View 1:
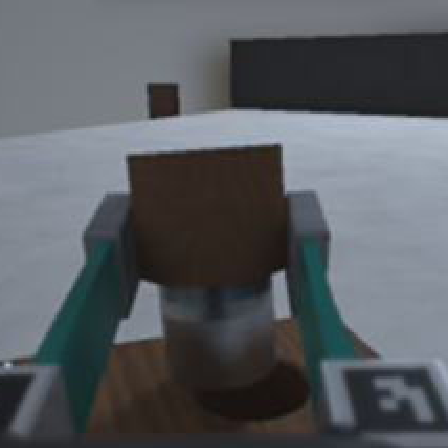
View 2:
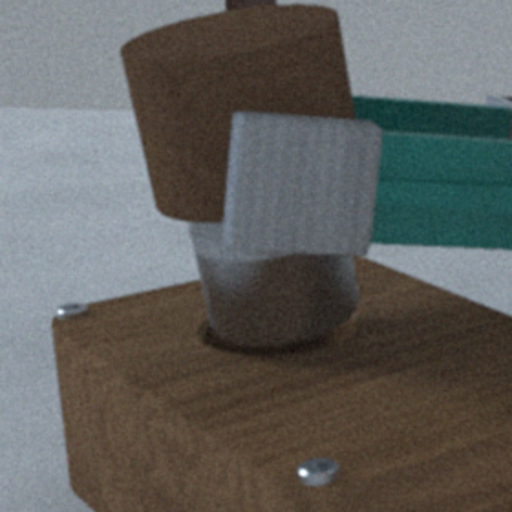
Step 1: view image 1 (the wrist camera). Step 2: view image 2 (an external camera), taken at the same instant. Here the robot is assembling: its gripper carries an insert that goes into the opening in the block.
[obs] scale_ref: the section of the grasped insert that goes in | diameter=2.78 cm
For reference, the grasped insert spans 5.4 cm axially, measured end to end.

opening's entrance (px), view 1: (252, 384)
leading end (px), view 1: (222, 367)
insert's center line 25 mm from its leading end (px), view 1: (214, 270)
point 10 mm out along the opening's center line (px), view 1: (252, 348)
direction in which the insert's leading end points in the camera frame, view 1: [0.07, 0.97, 0.21]
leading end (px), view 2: (286, 313)
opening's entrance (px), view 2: (280, 326)
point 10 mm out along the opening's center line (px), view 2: (277, 276)
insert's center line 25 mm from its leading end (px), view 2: (261, 187)
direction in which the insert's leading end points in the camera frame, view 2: [0.12, 0.92, 0.38]
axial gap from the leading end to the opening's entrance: 4.9 mm
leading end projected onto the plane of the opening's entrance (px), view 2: (287, 338)
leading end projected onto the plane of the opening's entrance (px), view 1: (223, 384)
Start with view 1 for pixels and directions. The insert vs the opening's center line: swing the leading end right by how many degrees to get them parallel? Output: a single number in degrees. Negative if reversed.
-3
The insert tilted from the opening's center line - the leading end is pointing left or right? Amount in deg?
3° right
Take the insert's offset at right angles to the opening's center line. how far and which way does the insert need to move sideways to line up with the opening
7.4 mm right
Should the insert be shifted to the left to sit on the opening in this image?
No
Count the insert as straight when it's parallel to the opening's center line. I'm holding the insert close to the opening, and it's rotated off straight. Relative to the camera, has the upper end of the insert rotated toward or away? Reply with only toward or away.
away
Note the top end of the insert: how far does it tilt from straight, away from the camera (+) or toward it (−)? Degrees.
8°
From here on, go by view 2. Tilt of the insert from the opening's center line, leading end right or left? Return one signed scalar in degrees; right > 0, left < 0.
7
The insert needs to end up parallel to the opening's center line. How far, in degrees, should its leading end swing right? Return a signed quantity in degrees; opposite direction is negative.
-7
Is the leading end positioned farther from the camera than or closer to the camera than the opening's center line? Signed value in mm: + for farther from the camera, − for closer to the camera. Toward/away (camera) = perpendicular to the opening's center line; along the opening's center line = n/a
-7.2
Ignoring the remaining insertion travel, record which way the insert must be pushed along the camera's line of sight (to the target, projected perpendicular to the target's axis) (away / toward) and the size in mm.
Away, 7.2 mm
